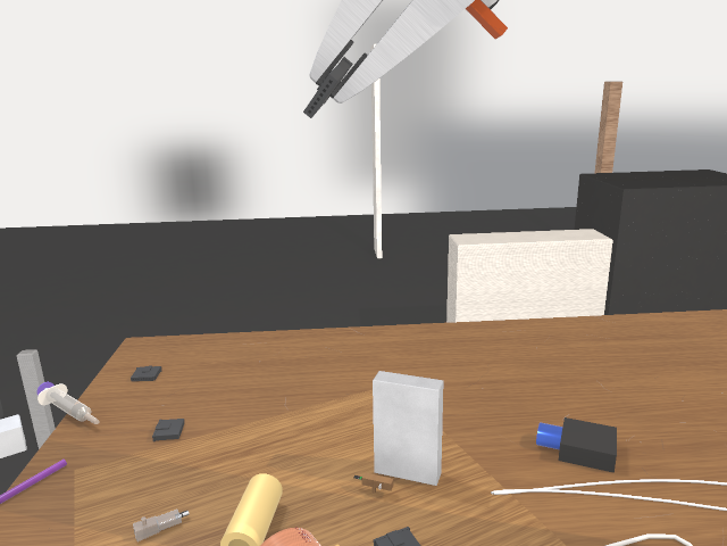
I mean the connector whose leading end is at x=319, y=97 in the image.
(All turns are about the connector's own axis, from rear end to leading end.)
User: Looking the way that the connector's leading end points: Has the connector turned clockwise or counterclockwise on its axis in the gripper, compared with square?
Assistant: Clockwise
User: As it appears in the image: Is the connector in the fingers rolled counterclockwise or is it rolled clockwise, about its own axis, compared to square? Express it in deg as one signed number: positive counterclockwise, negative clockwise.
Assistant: 3.4
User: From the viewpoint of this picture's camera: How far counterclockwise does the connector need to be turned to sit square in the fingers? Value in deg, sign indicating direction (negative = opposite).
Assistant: -3.4
